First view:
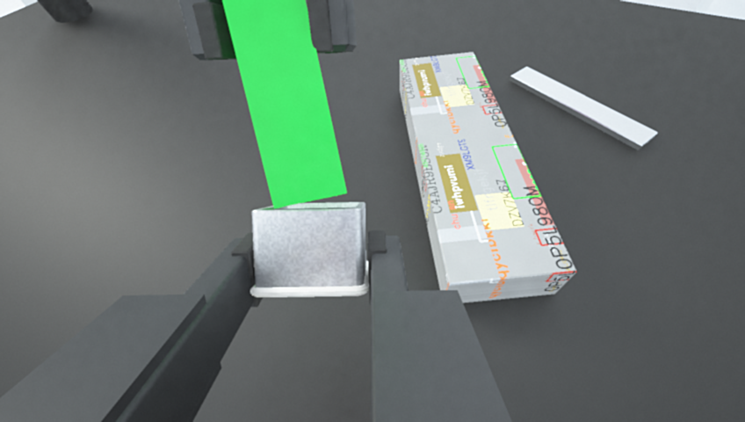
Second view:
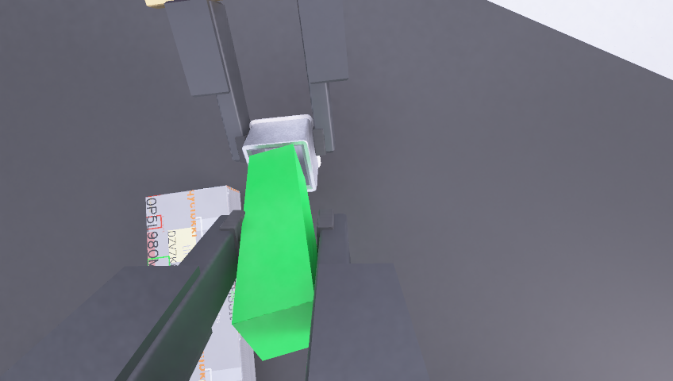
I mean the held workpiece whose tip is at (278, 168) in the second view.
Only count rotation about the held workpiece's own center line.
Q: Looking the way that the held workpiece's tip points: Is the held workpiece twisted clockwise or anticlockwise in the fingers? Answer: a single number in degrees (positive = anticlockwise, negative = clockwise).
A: 11

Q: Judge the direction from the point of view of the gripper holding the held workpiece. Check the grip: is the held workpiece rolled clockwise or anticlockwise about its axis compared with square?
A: anticlockwise

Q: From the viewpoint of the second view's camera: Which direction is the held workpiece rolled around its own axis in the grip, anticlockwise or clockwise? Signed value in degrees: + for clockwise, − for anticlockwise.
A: -11

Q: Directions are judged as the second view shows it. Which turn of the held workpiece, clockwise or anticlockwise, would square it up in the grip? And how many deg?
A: clockwise, 11°
